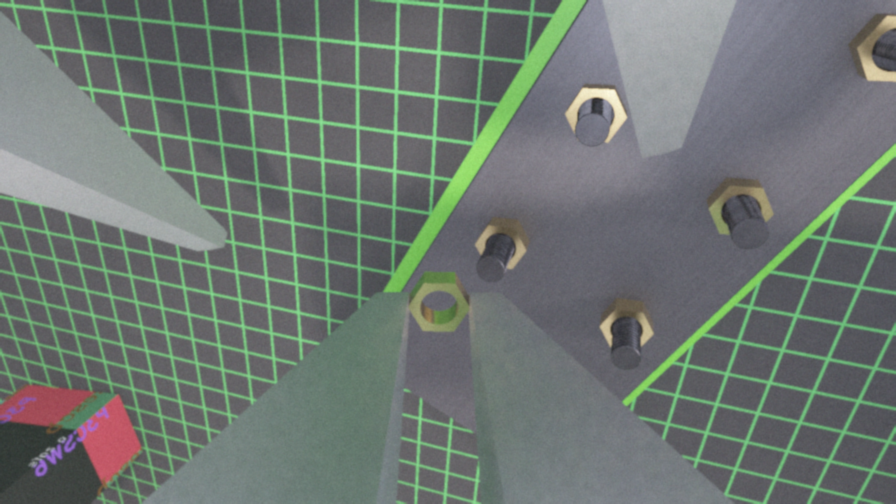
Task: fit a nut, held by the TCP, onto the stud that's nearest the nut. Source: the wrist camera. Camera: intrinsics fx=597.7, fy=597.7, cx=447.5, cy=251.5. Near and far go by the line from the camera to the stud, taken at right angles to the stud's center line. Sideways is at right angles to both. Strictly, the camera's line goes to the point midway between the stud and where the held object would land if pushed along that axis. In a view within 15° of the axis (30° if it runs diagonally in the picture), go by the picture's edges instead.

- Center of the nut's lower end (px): (439, 294)
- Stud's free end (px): (490, 269)
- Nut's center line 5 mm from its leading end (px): (439, 307)
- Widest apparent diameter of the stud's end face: 29 px
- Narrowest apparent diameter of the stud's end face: 25 px
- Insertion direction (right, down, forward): [0.27, -0.43, 0.86]
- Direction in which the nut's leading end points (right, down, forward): [-0.01, -0.39, 0.92]
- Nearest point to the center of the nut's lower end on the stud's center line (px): (477, 297)
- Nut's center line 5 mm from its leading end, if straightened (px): (431, 308)
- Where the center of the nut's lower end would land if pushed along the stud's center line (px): (454, 267)

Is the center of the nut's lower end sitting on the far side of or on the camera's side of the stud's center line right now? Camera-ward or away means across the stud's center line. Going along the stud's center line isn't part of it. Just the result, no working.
Far side

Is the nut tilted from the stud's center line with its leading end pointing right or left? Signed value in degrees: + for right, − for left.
-13.7

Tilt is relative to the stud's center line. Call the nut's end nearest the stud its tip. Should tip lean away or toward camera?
toward

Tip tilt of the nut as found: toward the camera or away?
As found, the tip is tilted 9.9° away from the camera.
